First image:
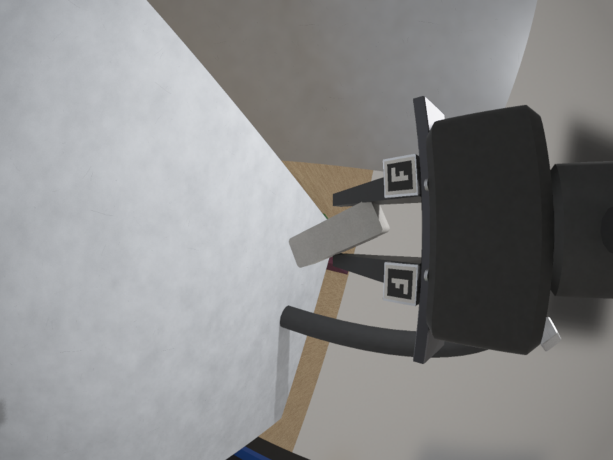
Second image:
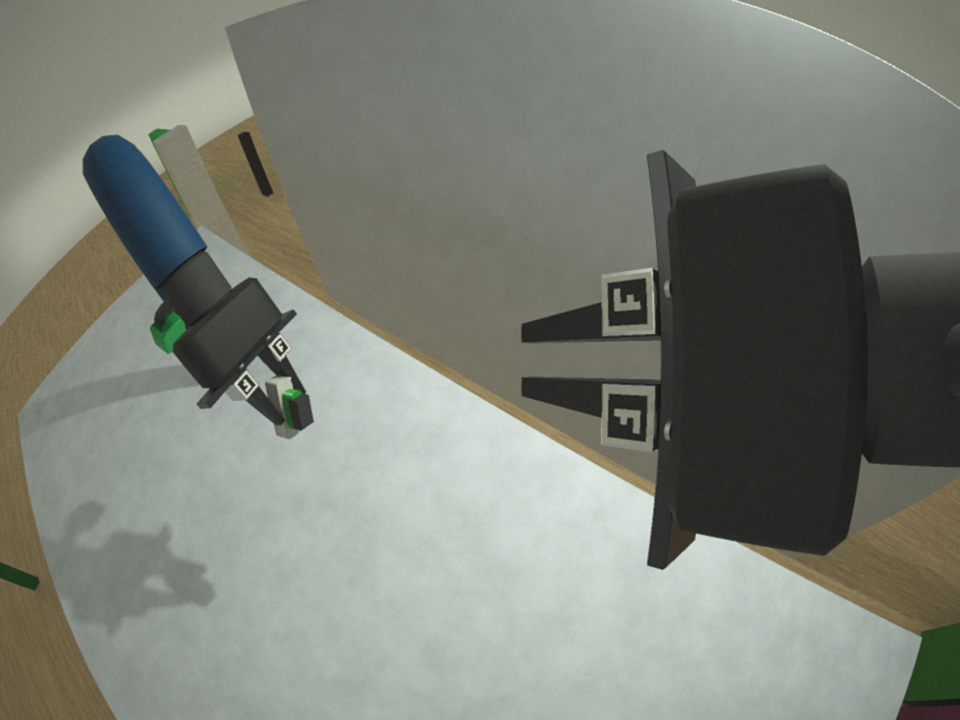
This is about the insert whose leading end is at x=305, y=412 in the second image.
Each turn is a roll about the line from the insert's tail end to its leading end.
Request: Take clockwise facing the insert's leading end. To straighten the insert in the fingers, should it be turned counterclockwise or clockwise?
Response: counterclockwise

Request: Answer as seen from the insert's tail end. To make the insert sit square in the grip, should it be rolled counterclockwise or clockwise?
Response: clockwise

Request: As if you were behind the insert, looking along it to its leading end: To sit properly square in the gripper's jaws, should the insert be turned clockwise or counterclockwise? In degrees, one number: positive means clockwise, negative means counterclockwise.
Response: 23.3

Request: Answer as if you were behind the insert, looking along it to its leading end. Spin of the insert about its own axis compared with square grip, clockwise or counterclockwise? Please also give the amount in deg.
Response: 23.3° counterclockwise
